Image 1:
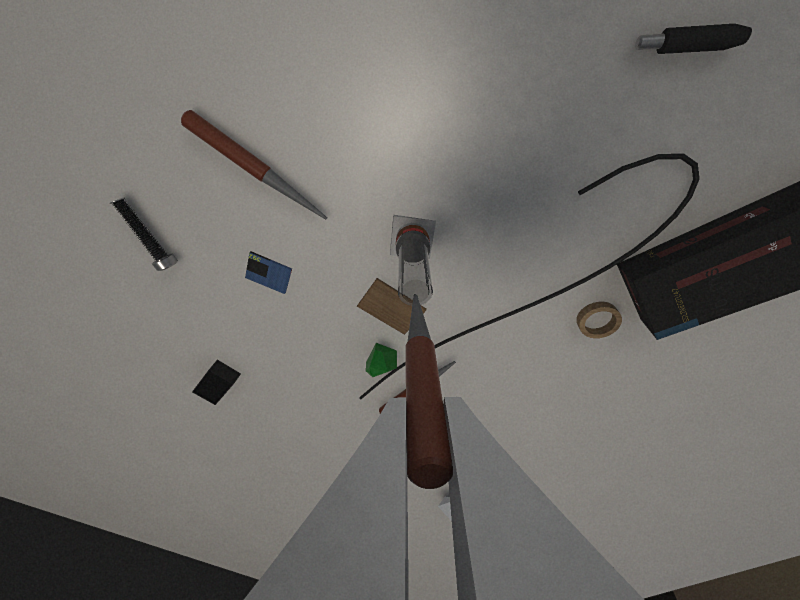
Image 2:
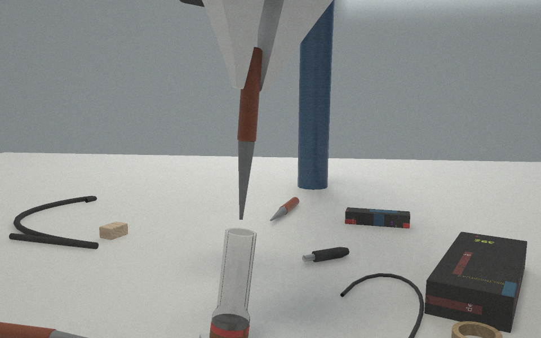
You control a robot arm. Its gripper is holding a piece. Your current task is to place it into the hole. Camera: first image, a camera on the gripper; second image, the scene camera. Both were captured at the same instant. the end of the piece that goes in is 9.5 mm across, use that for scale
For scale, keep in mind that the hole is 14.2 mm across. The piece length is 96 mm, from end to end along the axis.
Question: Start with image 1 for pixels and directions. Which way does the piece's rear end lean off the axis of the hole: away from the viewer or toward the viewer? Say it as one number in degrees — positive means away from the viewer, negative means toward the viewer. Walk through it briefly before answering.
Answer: If it were straight, the piece would be seen about 33° from end-on
It's seen about 26° from end-on
Its rear end leans 33 - 26 = 7° toward the viewer, so its tip points away from the viewer
Answer: -7
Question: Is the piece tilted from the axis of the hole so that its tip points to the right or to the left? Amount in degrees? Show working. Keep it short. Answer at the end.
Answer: Tip at [415, 295]
50 mm back along its center line: [420, 357]
If it were straight, that would be at [419, 371]
The difference has a component of 1.8 px to the right
At about 2.82 px/mm, that's 1.8 / 2.82 = 0.6 mm
Its rear end leans asin(0.6 / 50) = 1° that way, so its tip points to the left
Answer: Left, 1 degree
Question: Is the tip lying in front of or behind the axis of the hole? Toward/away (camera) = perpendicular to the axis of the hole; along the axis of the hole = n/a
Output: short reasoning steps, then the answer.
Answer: Image 1: tip at [415, 295], hole at [415, 291]
Image 2: tip at [241, 219], hole at [241, 232]
Let g be the gap along the axis, d the offset away from image 1's camera, and s the offset to the right in image 1
s ≈ 0.0 mm
In image 1 it looks 1.9 mm out along the axis: 0.53 g + 0.85 d = 1.9
In image 2 it looks 6.9 mm out along the axis: 0.97 g - 0.23 d + 0.11 s = 6.9
Solving: g = 6.7 mm, d = -1.9 mm
Answer: In front
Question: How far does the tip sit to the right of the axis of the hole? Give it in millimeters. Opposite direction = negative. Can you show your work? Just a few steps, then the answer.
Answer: Tip at [415, 295], hole at [415, 291]
Gap along the axis ≈ 6.7 mm
Pushed straight in, it lands at [415, 288]
Its miss has a component of 0.0 px to the left
Scale that way ≈ 2.0 px/mm
Offset = 0.0 / 2.0 = 0.0 mm
Answer: 0.0
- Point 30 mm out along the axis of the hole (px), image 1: [417, 329]
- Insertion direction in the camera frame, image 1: [0.00, -0.56, 0.83]
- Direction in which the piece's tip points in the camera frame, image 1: [-0.01, -0.45, 0.89]
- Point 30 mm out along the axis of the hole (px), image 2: [247, 179]
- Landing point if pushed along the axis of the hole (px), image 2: [239, 231]
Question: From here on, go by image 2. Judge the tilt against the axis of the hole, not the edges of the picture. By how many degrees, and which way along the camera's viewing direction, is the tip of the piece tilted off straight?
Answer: 7° toward the camera
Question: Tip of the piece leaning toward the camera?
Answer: Yes
